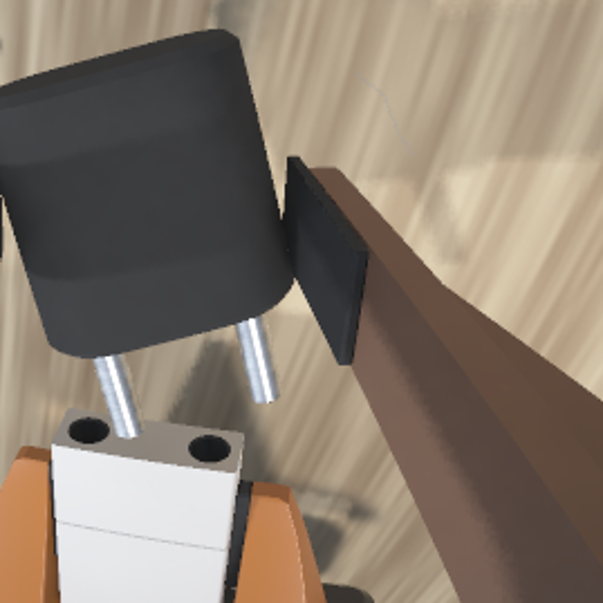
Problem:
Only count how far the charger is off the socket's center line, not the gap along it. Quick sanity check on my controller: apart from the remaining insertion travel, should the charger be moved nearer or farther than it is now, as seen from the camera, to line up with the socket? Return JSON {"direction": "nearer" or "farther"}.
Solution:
{"direction": "farther"}

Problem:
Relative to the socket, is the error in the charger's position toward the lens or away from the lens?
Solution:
Toward the lens

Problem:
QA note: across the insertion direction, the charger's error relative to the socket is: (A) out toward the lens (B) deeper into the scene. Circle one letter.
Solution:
A

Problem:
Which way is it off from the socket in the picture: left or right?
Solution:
Right

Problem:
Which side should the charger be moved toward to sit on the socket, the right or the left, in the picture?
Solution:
left

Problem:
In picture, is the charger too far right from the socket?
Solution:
Yes

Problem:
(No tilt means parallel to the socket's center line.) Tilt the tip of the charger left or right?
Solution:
Left

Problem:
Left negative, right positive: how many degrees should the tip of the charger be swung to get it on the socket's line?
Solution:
-16°

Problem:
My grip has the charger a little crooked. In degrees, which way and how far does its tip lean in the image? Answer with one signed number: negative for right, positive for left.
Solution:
-16°

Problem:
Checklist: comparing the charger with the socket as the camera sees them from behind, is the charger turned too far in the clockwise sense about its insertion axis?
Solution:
No

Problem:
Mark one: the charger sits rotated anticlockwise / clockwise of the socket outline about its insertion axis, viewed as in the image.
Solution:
anticlockwise

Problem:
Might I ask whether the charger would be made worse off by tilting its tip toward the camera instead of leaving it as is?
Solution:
Yes

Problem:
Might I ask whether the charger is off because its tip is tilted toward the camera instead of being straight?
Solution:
Yes
